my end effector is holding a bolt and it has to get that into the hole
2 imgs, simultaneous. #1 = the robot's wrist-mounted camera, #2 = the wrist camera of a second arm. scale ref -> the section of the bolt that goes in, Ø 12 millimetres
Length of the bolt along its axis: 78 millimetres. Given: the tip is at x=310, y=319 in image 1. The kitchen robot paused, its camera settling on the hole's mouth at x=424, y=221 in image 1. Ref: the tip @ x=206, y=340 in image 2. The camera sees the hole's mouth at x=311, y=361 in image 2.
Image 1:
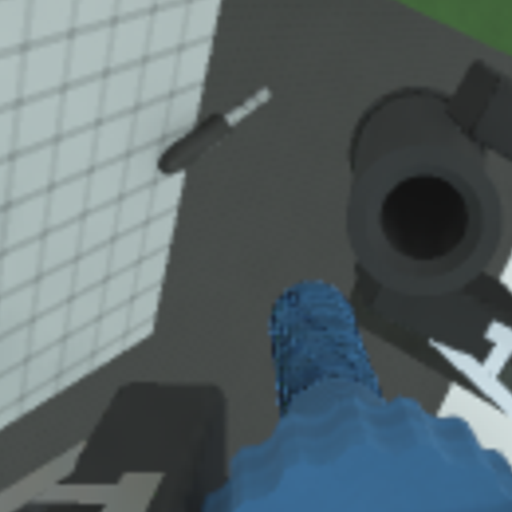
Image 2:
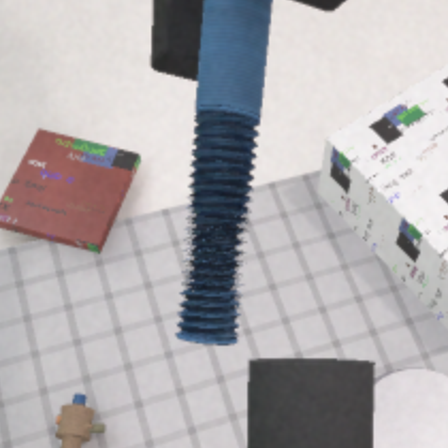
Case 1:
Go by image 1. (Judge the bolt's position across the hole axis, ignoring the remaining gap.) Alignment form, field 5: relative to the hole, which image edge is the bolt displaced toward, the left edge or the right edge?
Left edge
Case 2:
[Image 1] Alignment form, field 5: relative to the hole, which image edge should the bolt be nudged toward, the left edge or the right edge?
Right edge
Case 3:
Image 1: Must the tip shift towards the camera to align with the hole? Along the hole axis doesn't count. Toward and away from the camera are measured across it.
yes
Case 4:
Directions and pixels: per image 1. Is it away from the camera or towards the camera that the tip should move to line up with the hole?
towards
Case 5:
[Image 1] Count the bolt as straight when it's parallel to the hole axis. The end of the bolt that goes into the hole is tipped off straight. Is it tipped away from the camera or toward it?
away
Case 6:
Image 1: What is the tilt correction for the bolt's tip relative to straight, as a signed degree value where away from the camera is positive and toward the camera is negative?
-3°
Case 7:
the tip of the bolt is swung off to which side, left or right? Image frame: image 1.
left
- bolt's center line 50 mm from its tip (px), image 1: x=344, y=468
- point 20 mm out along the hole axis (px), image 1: x=428, y=261
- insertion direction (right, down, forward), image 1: [0.03, -0.23, 0.97]
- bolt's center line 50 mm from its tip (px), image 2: x=233, y=57
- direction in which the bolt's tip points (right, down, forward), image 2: [-0.12, 0.98, 0.16]
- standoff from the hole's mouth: 3 mm
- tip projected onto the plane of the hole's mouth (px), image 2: x=206, y=357
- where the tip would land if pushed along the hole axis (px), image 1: x=312, y=312
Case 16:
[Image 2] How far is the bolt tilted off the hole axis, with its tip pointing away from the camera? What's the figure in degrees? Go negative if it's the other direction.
6
